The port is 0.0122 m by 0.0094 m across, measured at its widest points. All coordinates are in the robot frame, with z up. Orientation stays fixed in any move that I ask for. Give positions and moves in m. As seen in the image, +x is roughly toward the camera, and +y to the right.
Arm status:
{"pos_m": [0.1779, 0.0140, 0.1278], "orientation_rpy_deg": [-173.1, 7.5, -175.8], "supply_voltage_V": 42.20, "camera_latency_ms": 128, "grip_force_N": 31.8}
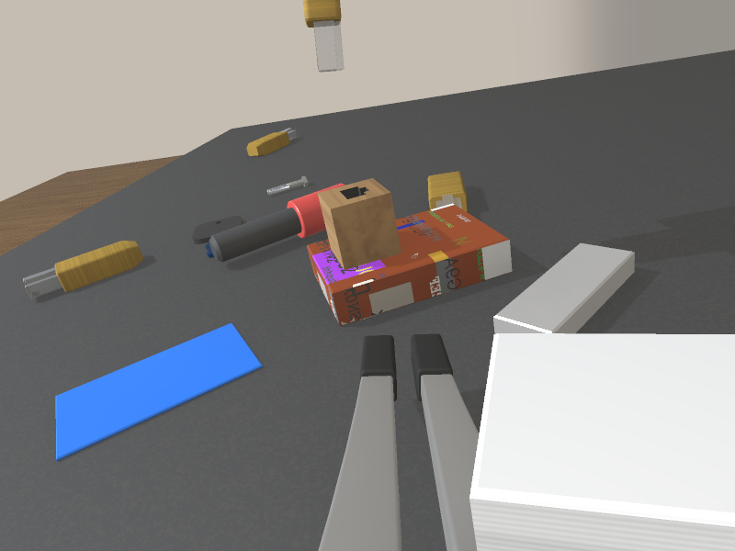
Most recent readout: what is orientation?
[-173.1, 7.5, -175.8]
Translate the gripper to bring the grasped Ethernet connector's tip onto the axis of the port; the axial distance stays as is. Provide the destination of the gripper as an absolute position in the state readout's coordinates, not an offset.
[0.1828, 0.0140, 0.1278]
